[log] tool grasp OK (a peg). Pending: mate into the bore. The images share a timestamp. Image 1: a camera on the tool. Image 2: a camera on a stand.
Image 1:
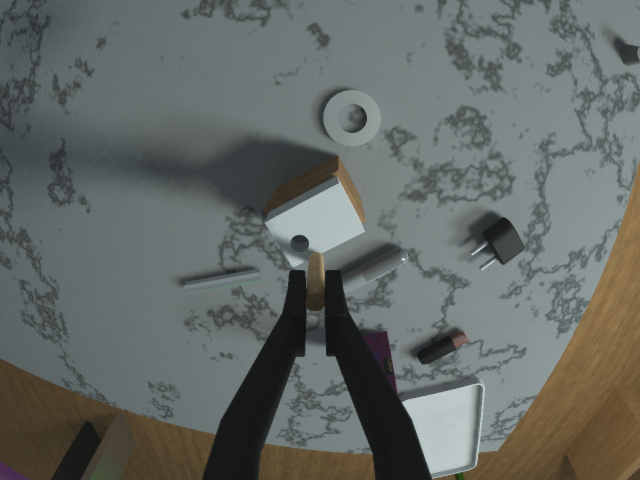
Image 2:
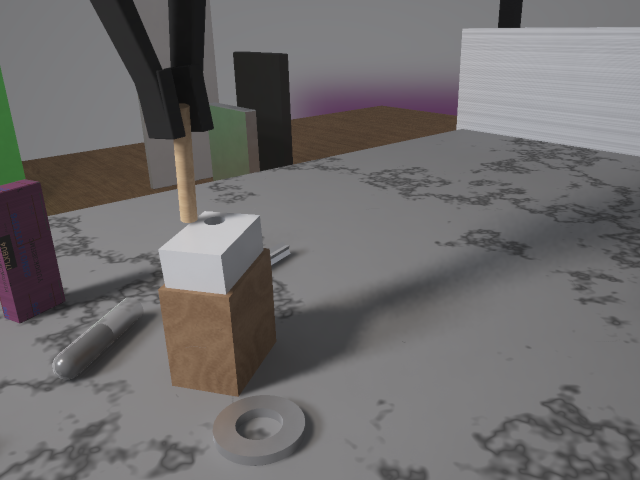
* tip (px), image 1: (316, 259)
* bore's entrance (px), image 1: (299, 243)
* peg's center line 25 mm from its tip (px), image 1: (315, 273)
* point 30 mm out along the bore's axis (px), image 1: (297, 265)
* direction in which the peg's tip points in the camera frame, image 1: [0.00, -0.26, 0.97]
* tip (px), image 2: (189, 219)
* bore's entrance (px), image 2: (214, 220)
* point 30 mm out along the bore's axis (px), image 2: (207, 166)
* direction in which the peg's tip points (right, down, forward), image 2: [-0.04, 0.87, 0.49]
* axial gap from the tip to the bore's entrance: 2 mm
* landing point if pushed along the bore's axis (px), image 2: (189, 222)
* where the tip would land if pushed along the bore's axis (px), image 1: (316, 257)
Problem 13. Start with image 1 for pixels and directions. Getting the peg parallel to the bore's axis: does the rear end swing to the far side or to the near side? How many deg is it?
far side, 7 degrees
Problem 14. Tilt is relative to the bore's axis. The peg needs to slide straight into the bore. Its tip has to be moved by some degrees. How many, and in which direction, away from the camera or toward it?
7 degrees, toward the camera.
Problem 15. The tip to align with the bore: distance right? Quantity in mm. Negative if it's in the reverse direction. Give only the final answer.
-10
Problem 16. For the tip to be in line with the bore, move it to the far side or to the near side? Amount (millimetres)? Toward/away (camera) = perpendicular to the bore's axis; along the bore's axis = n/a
near side, 9 mm
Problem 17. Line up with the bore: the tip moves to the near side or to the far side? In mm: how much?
near side, 9 mm
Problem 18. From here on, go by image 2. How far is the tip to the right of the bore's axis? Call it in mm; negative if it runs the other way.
-13
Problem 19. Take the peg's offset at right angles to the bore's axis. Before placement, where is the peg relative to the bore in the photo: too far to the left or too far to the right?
It's too far to the left.
